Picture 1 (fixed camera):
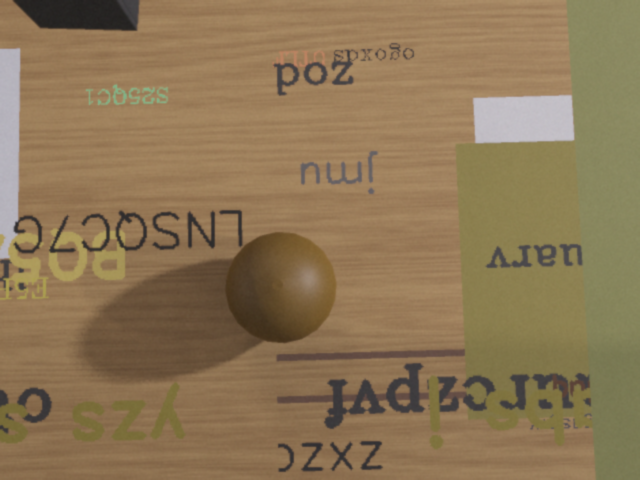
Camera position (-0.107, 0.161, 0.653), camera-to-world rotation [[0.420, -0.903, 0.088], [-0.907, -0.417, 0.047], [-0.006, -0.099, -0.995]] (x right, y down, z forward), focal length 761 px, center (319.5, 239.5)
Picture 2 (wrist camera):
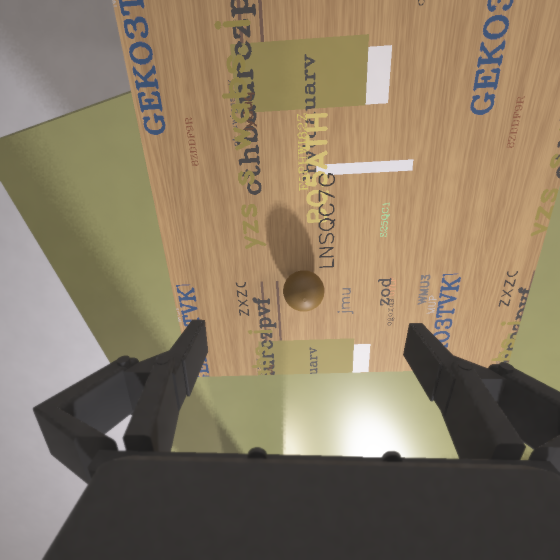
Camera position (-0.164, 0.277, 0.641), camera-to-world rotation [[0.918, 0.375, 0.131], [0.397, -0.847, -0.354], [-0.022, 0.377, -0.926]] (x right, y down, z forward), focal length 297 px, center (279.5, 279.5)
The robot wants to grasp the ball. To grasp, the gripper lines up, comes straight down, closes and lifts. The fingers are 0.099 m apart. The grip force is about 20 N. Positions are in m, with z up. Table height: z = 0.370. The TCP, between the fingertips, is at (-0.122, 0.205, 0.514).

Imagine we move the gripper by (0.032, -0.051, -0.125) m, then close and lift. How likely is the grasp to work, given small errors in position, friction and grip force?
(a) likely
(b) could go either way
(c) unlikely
c

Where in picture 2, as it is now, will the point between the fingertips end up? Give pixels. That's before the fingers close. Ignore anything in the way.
(305, 317)

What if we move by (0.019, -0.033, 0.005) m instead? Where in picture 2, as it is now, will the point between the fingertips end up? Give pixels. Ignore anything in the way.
(312, 403)

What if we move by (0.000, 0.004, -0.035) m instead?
(305, 299)
